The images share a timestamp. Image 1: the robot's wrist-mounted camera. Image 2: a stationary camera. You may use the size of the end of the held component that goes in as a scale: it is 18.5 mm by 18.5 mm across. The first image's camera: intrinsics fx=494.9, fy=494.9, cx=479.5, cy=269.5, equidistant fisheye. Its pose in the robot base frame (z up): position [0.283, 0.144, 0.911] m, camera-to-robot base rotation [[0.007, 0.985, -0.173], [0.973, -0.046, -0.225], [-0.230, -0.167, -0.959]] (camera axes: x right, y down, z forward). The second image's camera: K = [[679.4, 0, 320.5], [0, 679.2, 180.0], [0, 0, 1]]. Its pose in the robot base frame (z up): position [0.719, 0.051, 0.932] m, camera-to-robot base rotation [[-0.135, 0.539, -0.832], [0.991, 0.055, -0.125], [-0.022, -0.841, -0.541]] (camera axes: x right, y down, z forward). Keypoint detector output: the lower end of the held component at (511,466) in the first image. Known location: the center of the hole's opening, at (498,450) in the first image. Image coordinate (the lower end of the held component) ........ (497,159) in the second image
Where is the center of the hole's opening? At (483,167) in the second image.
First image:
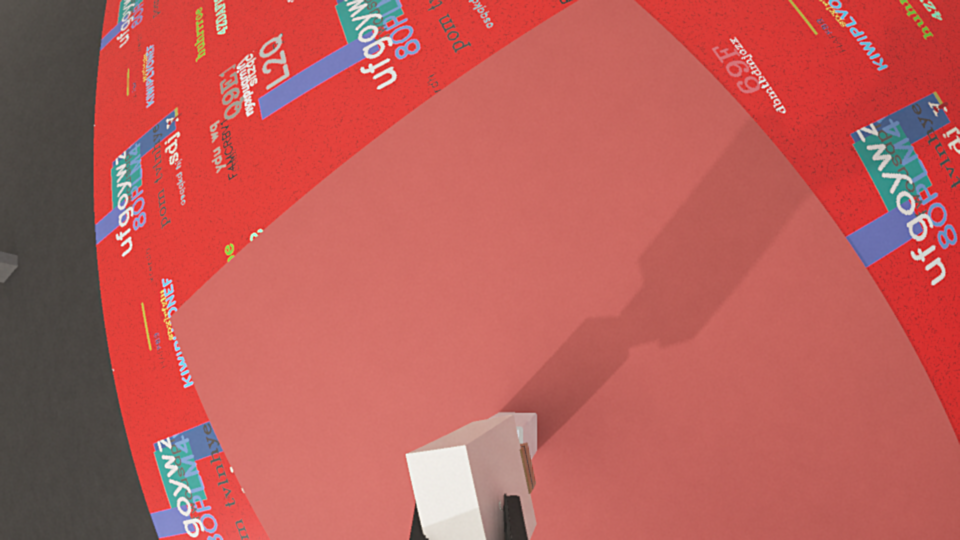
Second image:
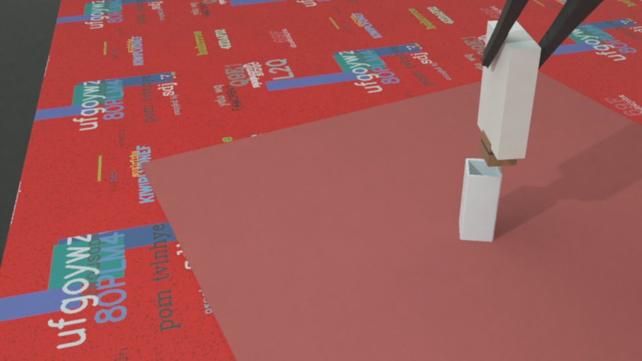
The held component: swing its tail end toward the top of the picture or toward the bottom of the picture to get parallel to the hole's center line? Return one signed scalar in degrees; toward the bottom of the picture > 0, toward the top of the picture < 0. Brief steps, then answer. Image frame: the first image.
Leading end at (511,466)
50 mm back along its center line: (483,498)
If it were straight, that would be at (485,498)
The difference has a component of 0.0 px toward the bottom of the picture
At about 2.81 px/mm, that's 0.0 / 2.81 = 0.0 mm
Its tail end leans asin(0.0 / 50) = 0° that way
Answer: 0

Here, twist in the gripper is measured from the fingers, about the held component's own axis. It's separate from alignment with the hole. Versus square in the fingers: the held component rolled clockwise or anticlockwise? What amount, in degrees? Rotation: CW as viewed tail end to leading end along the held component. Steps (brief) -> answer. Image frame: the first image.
Across its leading end, its midline runs from (507,446) to (515,485)
Square in the fingers, that would run from (511,446) to (511,485)
So it's rolled about 12° anticlockwise
Answer: 12 deg anticlockwise

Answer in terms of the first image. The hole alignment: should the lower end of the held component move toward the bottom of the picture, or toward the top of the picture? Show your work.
Leading end at (511,466), hole at (498,450)
Gap along the axis ≈ 10.1 mm
Pushed straight in, it lands at (515,461)
Its miss has a component of 10.6 px toward the bottom of the picture
Scale that way ≈ 2.15 px/mm
Offset = 10.6 / 2.15 = 4.9 mm
Answer: Up

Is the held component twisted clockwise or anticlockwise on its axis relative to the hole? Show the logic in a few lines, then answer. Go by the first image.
Across its leading end, its midline runs from (507,446) to (515,485)
Matched to the hole, that would run from (511,446) to (511,485)
So it's rolled about 12° anticlockwise
Answer: Anticlockwise

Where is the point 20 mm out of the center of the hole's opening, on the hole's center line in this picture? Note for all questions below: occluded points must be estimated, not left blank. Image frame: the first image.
(488,459)

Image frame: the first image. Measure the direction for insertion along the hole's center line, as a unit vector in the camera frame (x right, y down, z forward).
[0.23, 0.17, 0.96]

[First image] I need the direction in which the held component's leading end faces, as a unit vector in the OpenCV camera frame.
[0.24, 0.17, 0.96]

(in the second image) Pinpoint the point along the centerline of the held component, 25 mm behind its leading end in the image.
(501,124)

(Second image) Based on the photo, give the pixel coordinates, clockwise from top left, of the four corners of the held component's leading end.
(480,153), (507,151), (515,165), (488,166)

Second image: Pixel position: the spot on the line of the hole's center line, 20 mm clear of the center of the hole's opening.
(486,141)

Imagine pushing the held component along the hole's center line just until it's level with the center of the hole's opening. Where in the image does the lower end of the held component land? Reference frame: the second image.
(495,172)
